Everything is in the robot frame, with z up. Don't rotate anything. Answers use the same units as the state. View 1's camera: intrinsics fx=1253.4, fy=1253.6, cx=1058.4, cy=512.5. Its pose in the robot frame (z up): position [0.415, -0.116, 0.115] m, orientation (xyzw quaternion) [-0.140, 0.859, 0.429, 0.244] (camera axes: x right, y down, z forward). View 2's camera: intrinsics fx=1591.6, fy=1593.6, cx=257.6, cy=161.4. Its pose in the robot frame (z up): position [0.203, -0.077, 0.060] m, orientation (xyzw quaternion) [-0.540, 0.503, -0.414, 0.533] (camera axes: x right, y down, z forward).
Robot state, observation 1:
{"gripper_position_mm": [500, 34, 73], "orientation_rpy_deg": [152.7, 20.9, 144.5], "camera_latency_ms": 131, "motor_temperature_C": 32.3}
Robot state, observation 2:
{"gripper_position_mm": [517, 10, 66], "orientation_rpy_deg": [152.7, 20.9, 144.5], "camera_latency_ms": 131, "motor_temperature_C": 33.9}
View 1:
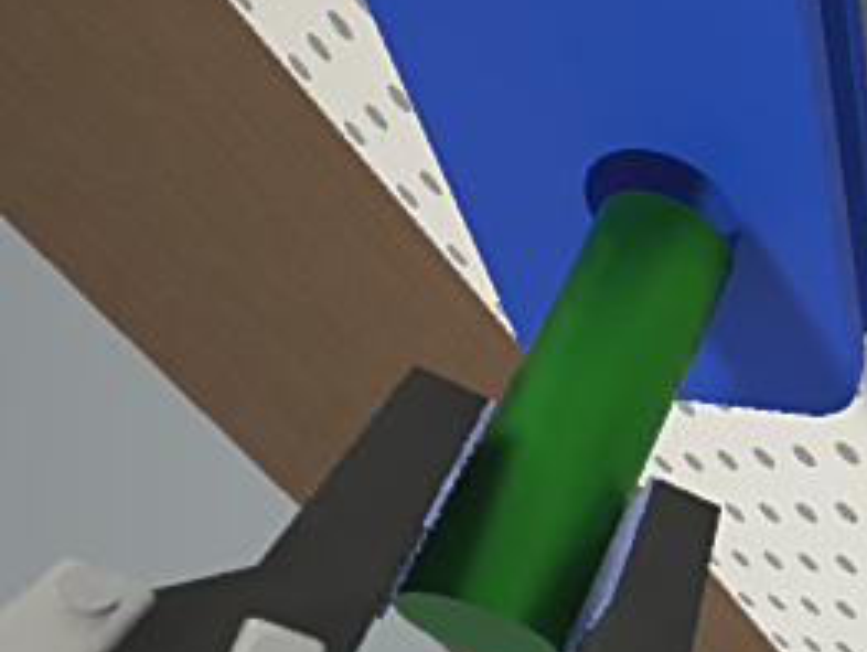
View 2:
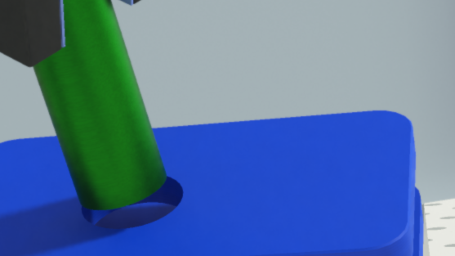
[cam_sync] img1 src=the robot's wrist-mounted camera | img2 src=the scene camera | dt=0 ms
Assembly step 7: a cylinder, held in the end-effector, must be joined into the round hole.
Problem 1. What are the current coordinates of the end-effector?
[517, 10, 66]
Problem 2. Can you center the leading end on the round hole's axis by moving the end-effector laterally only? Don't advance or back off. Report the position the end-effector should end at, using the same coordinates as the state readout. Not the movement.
[519, 9, 67]
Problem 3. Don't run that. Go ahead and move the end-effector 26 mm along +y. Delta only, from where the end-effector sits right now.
[0, 26, 0]
